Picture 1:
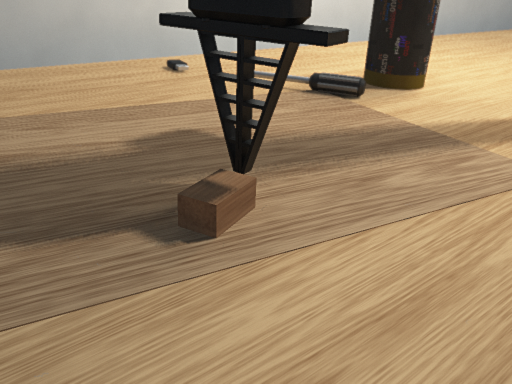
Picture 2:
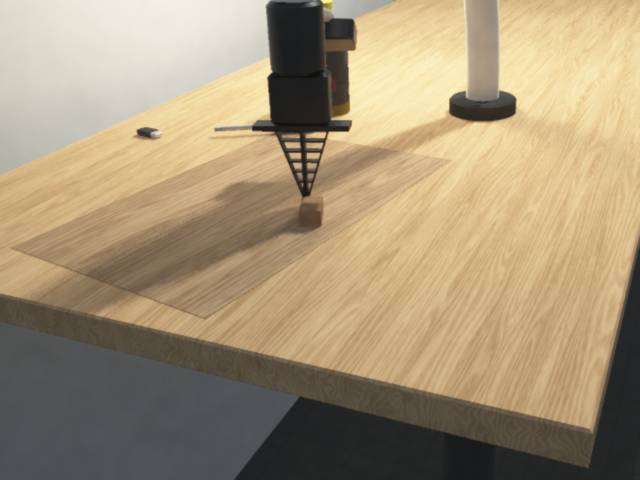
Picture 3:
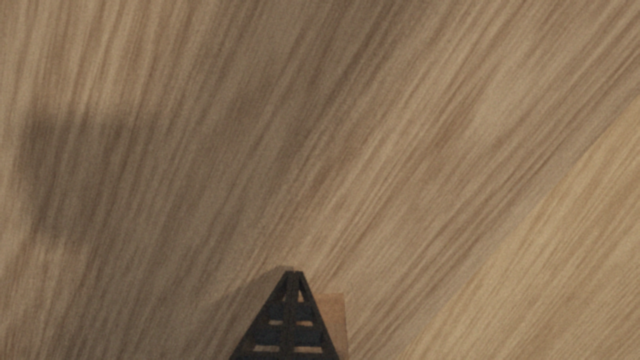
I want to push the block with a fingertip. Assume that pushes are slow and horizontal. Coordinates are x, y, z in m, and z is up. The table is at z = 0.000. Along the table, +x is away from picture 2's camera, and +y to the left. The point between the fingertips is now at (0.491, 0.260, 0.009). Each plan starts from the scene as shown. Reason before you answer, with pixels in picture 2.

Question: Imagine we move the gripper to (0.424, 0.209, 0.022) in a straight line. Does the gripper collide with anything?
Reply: Path of the gripper's tip: (306, 196) to (359, 208)
Height above the table: 0.009 m to 0.022 m
After 0.019 m, a finger hits the block at (321, 196).
Answer: Yes

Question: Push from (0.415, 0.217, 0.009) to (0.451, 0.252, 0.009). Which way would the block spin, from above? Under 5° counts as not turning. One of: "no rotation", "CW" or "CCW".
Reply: Center of mass: (311, 211)
Path: (351, 224) to (313, 211)
Looking along the push, its line passes 0.001 m left of the center of mass.
The fingertip meets that side 41° from head-on, so it slides along it, and the force ends up left of the center of mass.
That turns it clockwise.
Answer: CW

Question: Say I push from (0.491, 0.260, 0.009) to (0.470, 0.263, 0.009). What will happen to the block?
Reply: Center of mass: (311, 211)
Path: (306, 196) to (302, 204)
Looking along the push, its line passes 0.012 m right of the center of mass.
Pushing on the right turns it counterclockwise.
Answer: It slides, and turns counterclockwise by about 5° (seen from above).
